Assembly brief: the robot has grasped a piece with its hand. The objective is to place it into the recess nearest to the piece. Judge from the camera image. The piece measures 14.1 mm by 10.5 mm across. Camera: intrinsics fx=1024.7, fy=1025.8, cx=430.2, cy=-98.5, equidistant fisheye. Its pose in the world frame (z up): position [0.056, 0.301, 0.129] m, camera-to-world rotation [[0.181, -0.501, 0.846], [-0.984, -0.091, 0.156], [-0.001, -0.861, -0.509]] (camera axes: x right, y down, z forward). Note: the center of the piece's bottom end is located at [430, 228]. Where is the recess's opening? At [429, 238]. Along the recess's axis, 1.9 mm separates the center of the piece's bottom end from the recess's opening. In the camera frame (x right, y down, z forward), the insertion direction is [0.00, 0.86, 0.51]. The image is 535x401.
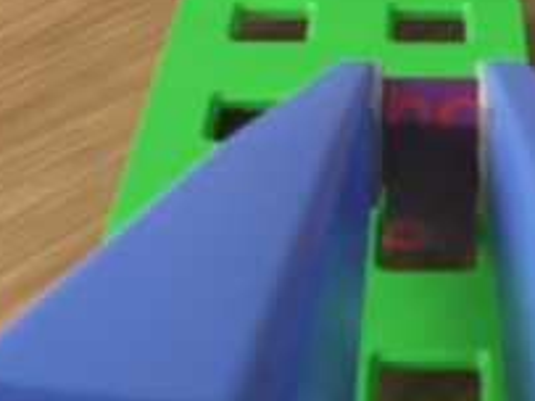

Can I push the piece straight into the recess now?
Yes. It's lined up and straight, so slide it straight in.
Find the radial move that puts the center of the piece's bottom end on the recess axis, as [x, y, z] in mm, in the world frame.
[-0.5, 0.0, 0.0]
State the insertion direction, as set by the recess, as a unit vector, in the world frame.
[0.00, 0.00, -1.00]
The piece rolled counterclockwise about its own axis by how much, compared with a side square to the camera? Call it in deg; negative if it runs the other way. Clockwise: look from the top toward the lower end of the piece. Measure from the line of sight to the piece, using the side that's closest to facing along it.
0
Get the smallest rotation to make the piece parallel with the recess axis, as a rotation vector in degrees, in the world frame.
[0, 0, 0]
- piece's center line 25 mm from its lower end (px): [430, 114]
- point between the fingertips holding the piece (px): [430, 109]
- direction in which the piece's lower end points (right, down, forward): [0.00, 0.86, 0.51]
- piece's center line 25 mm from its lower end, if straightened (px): [430, 114]
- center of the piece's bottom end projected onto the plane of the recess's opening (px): [430, 235]
